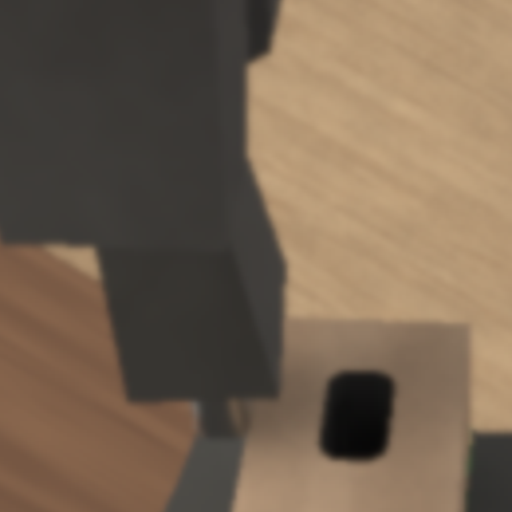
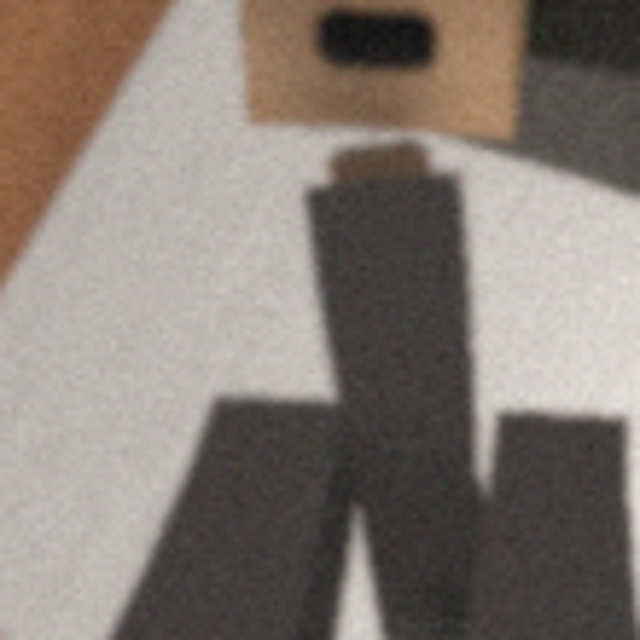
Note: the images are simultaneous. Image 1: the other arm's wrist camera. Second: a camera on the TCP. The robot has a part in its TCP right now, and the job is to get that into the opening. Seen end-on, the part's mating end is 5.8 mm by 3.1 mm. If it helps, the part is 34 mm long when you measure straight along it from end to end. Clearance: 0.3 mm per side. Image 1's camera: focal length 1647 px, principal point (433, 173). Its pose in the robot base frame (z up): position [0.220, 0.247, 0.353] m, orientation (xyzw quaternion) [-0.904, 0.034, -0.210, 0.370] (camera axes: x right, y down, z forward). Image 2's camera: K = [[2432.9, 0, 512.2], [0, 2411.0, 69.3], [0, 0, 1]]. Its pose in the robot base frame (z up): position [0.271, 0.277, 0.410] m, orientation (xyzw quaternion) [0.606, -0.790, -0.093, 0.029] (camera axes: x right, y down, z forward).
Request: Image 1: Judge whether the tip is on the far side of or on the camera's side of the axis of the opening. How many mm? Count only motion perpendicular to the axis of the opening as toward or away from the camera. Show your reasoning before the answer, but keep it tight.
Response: Image 1: tip at (228, 397), opening at (357, 414)
Image 2: tip at (379, 162), opening at (376, 40)
Let g be the gap along the axis, d the offset away from image 1's camera, and s the offset to the right in image 1
s ≈ -7.0 mm
In image 1 it looks 1.5 mm out along the axis: 0.64 g + 0.76 d + 0.04 s = 1.5
In image 2 it looks 1.6 mm across the axis (right is positive): -0.91 d - 0.42 s = 1.6
Solving: g = 1.0 mm, d = 1.5 mm
So: 1.5 mm to the far side
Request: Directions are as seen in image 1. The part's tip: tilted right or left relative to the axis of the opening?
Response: Right
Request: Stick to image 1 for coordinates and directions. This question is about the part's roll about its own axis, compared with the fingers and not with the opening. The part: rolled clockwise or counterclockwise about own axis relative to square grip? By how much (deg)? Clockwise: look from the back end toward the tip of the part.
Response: 4° counterclockwise
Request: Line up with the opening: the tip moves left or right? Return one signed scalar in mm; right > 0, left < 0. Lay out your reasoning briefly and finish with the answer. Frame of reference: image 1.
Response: Tip at (228, 397), opening at (357, 414)
Gap along the axis ≈ 1.2 mm
Pushed straight in, it lands at (230, 412)
Its miss has a component of 125.7 px left
Scale that way ≈ 18.0 px/mm
Offset = 125.7 / 18.0 = 7.0 mm
So: 7.0
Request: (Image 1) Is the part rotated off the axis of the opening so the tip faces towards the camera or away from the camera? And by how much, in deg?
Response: 10° away
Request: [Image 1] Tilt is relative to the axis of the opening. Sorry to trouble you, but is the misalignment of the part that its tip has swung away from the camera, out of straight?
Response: Yes
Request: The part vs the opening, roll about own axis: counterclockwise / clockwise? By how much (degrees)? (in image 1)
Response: 4° counterclockwise
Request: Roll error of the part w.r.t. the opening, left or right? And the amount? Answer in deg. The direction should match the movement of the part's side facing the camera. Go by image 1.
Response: 4° right
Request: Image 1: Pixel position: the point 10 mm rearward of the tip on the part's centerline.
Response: (200, 298)
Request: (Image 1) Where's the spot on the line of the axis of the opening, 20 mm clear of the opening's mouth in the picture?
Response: (335, 142)
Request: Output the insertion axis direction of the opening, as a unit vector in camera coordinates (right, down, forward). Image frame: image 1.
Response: [0.02, 0.75, 0.67]
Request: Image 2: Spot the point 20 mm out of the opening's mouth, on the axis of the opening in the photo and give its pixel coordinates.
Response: (325, 266)
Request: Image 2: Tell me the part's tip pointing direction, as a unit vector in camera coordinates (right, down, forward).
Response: [-0.11, -0.55, 0.83]
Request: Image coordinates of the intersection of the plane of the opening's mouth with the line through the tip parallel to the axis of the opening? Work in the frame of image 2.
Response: (382, 149)
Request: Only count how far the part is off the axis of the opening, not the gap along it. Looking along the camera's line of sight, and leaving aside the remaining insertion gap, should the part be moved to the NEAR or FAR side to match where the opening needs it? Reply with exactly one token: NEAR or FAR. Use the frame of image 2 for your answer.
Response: NEAR
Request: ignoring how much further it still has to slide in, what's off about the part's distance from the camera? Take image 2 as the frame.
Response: it's too far
